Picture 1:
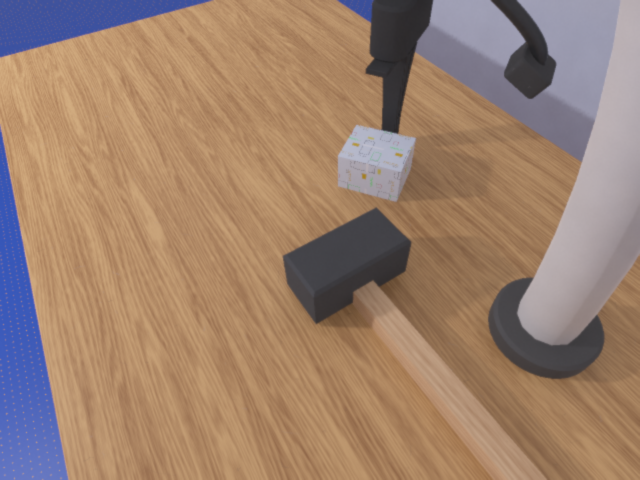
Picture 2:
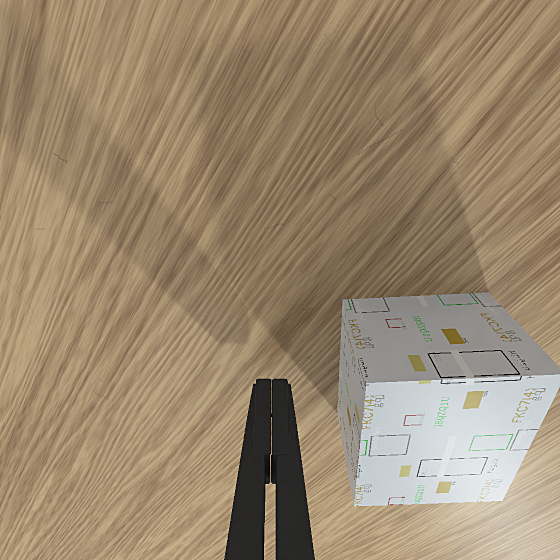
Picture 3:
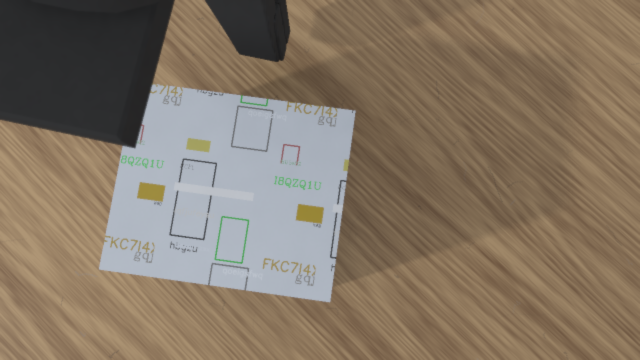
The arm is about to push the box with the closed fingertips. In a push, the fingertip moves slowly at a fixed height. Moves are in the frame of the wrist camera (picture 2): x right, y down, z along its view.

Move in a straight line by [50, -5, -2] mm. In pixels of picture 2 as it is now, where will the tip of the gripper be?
[386, 384]

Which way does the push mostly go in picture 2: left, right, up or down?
right

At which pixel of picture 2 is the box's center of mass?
[421, 399]

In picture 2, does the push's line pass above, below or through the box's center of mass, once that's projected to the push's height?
Through it

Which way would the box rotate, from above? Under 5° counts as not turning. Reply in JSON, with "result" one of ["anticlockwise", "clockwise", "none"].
{"result": "none"}

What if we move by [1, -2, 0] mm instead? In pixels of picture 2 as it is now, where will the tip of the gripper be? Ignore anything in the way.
[274, 388]
